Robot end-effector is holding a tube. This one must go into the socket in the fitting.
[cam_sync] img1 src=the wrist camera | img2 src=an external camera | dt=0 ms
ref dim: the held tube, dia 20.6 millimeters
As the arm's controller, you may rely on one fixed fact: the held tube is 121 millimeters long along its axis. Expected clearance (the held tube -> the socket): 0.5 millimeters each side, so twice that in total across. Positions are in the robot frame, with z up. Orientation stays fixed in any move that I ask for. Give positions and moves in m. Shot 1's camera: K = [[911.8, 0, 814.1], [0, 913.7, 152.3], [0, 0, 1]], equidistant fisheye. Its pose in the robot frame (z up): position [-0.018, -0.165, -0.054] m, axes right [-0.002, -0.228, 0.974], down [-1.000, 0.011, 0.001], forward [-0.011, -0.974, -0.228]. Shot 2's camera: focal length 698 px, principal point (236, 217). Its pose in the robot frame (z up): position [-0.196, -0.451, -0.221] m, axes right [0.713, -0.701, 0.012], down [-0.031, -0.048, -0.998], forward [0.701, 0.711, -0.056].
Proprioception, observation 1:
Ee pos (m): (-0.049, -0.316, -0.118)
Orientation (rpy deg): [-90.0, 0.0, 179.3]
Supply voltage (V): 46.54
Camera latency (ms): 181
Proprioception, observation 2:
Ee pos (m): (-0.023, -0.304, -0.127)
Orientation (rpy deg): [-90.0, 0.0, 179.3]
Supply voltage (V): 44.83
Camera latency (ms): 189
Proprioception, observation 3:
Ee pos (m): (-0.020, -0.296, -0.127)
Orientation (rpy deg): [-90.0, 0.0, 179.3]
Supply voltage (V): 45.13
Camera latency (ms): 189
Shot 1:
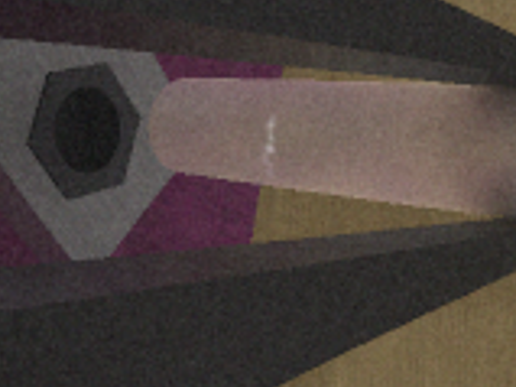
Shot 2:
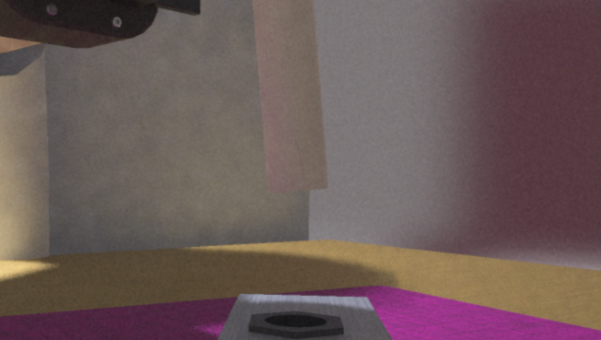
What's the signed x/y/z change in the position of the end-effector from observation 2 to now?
(0.003, 0.008, 0.000)

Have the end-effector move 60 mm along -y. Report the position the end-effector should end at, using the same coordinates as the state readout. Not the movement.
(-0.020, -0.356, -0.127)
